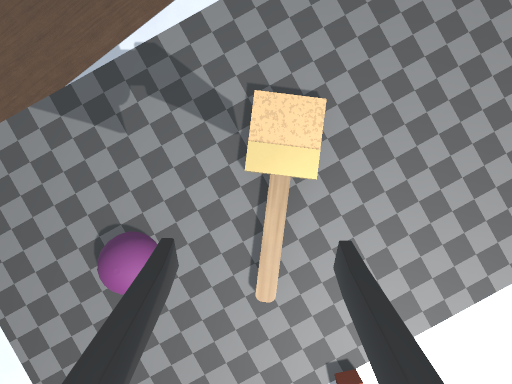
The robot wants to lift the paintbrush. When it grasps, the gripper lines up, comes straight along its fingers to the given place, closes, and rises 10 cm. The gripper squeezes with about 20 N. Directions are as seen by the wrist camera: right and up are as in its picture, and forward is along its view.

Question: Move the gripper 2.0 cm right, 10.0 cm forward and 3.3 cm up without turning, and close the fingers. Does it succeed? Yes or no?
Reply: Yes

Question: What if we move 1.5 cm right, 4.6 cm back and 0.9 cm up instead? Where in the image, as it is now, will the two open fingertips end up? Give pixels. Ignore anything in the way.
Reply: [180, 258] and [419, 261]

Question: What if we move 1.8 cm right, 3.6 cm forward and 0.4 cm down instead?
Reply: [220, 247] and [346, 248]

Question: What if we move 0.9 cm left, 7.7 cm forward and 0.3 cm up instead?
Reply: [193, 226] and [295, 228]

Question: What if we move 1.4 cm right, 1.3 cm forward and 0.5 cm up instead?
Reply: [208, 239] and [354, 241]

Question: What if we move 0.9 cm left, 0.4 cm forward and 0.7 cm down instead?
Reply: [161, 263] and [316, 266]

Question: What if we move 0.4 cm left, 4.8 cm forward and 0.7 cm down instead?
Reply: [190, 247] and [308, 248]

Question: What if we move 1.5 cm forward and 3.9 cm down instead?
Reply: [184, 315] and [328, 317]

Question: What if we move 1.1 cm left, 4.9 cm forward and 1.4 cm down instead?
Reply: [181, 257] and [298, 258]
